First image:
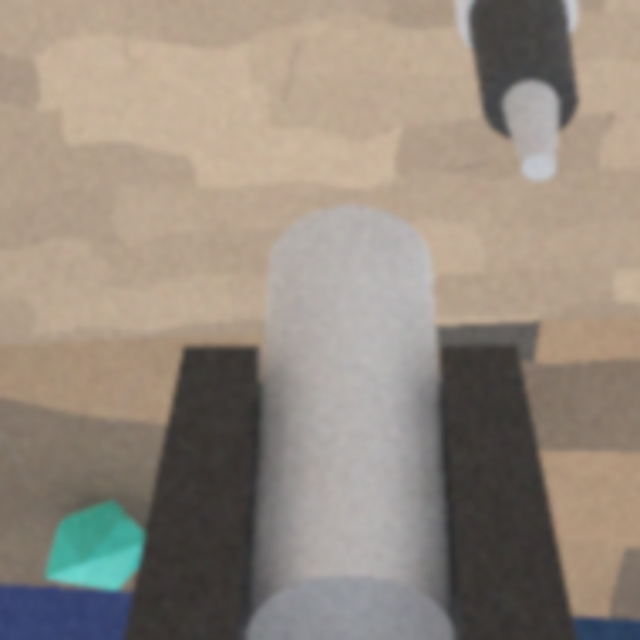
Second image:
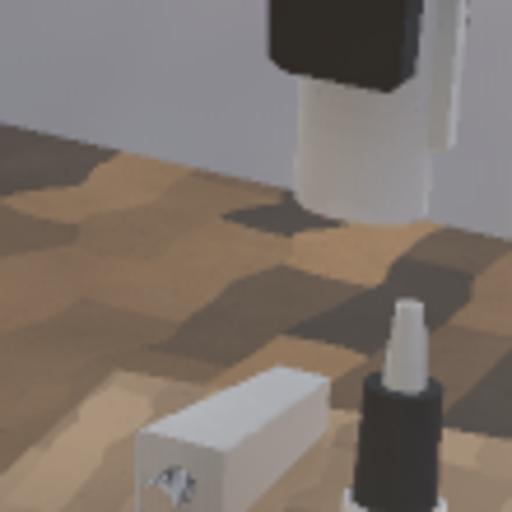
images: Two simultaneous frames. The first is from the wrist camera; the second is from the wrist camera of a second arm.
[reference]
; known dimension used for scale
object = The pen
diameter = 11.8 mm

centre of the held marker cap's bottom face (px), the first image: [350, 265]
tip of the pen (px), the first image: [539, 167]
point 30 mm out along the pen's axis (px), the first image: [569, 377]
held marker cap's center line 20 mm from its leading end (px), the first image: [350, 423]
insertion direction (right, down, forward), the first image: [0.00, -0.61, 0.79]
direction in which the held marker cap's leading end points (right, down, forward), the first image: [0.00, -0.61, 0.79]
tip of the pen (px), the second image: [410, 304]
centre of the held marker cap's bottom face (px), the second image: [361, 206]
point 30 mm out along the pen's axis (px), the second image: [429, 71]
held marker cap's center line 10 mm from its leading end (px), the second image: [367, 121]
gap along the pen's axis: 17.3 mm
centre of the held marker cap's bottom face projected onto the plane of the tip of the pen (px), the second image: [352, 345]
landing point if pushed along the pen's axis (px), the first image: [350, 153]
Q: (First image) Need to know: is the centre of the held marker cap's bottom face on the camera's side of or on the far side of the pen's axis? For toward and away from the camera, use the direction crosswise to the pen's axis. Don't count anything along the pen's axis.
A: camera's side
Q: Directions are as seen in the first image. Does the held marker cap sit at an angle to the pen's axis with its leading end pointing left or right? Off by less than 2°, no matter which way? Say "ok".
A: ok
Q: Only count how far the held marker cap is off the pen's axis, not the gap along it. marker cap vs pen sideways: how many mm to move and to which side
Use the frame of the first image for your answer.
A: 19.4 mm, right
